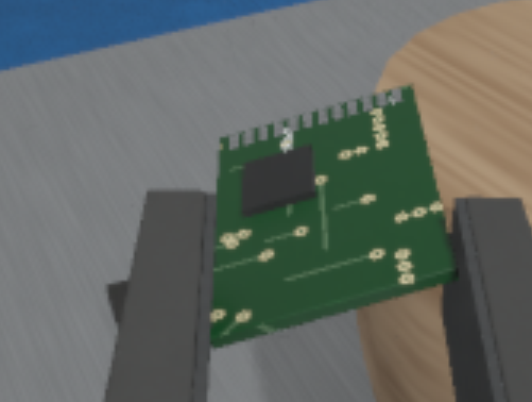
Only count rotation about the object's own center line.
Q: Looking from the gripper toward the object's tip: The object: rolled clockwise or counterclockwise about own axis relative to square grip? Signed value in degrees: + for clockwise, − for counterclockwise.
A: -19
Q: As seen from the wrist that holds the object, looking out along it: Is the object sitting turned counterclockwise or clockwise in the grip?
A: counterclockwise
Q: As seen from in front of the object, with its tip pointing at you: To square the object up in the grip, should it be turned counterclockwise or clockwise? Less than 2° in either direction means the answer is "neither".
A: counterclockwise
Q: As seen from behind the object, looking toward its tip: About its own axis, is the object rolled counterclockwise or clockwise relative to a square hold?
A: counterclockwise
